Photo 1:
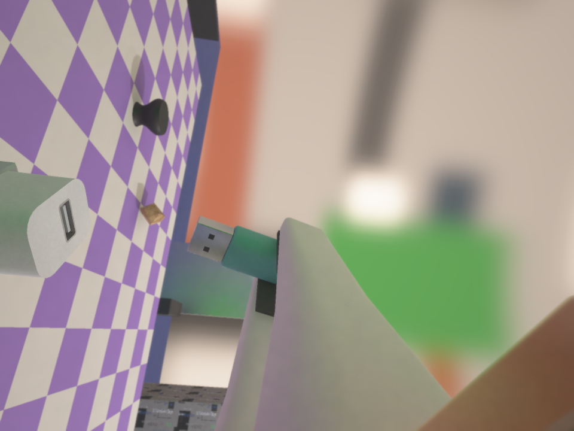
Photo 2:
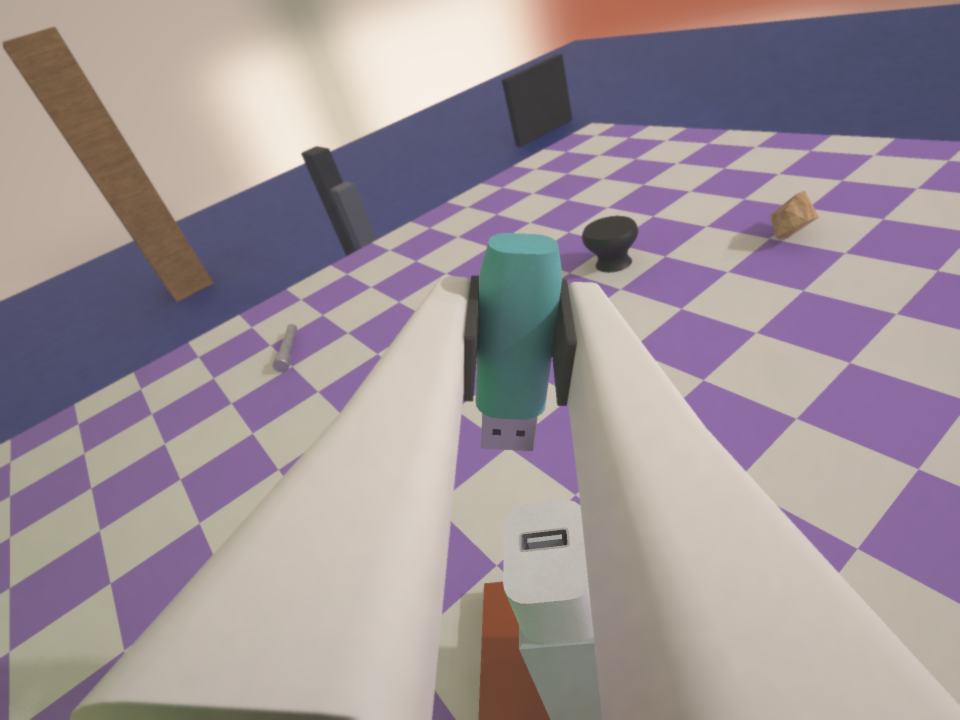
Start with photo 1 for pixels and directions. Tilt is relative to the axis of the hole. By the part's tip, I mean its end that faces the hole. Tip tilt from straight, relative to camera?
9° toward the camera.
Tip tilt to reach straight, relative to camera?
9° away from the camera.
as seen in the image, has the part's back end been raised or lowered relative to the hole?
it's been lowered.
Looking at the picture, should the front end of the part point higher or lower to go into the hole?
lower
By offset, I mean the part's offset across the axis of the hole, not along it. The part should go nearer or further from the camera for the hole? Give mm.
Further, 2 mm.
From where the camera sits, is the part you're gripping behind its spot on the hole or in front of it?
In front
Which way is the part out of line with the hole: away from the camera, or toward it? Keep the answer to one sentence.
It is out of line toward the camera.
